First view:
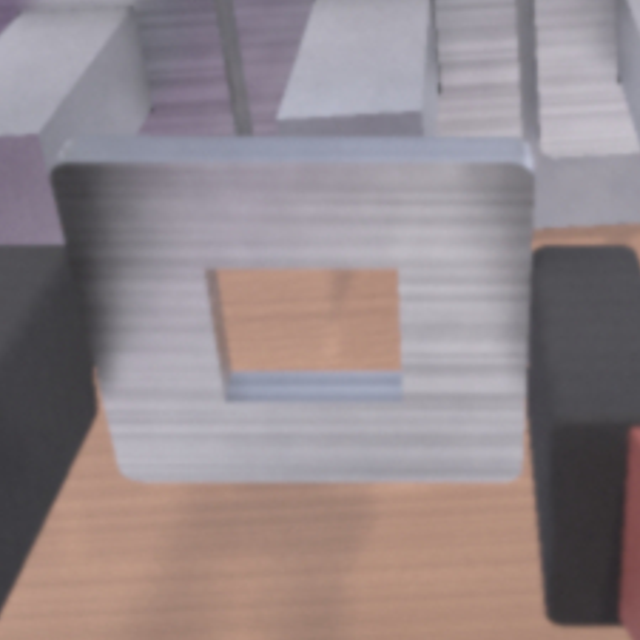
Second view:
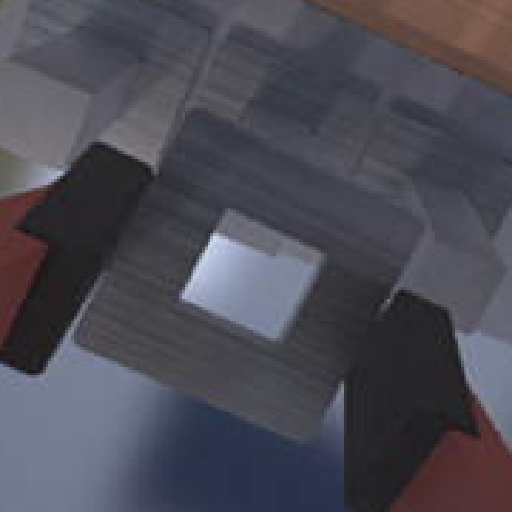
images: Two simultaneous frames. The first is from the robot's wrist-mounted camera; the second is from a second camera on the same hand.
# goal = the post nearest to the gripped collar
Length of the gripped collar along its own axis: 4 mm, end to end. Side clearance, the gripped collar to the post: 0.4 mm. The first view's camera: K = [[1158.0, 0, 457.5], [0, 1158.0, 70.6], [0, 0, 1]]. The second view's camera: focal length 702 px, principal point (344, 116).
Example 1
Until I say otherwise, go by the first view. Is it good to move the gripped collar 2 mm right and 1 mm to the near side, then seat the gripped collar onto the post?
Not yet. Tilt the gripped collar's tail end 9° to the near side, pivoting on its leading end. Roll it 4° counterclockwise, as seen from its tail end. Then make that move, and guide it straight on.
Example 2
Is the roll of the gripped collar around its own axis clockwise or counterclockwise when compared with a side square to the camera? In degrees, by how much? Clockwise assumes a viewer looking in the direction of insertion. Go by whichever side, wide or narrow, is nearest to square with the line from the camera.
Counterclockwise, 10°
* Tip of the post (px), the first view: (356, 178)
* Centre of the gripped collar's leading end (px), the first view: (312, 307)
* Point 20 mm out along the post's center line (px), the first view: (341, 266)
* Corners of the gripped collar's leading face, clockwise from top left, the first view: (59, 133), (533, 134), (520, 450), (131, 449)
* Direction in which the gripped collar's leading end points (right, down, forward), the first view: [0.00, -0.54, 0.84]
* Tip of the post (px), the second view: (253, 206)
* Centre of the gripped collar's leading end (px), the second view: (252, 272)
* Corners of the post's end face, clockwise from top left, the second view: (230, 153), (310, 186), (275, 258), (197, 226)
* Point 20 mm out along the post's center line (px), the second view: (244, 248)
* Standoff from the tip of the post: 28 mm
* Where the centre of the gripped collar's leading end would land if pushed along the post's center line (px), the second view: (263, 211)
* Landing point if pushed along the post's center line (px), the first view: (337, 179)
